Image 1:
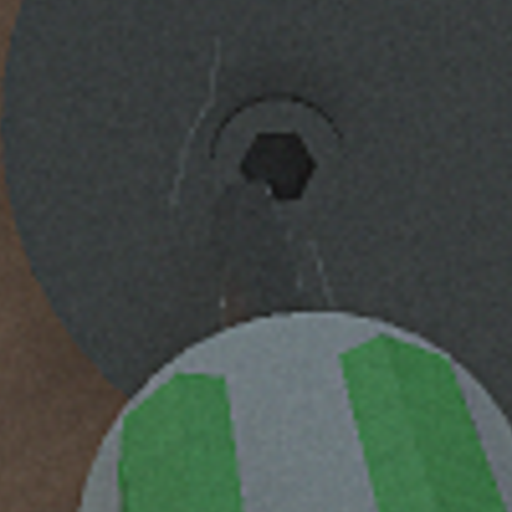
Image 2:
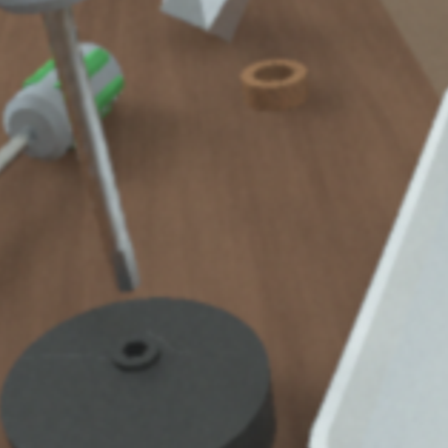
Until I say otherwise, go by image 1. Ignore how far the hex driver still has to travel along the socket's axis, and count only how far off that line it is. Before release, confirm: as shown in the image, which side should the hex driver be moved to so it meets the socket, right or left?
Right

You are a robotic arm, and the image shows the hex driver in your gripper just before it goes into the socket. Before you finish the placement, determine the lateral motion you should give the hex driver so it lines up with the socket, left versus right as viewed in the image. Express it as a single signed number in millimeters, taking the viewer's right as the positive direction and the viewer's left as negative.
+2.3 mm

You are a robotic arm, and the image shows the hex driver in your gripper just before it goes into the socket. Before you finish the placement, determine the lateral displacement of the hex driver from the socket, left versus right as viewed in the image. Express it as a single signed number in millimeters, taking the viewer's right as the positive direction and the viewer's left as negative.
-2.3 mm

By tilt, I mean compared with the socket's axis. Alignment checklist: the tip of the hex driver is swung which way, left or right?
left

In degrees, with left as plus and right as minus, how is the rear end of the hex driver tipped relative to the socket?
-3°
